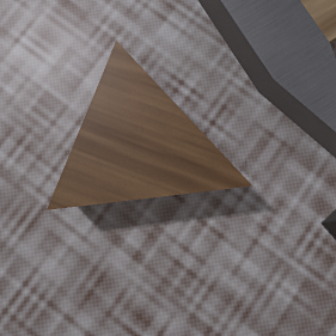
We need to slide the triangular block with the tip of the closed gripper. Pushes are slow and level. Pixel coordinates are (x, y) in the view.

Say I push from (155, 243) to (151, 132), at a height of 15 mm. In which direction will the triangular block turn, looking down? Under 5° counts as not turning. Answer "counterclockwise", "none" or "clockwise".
counterclockwise
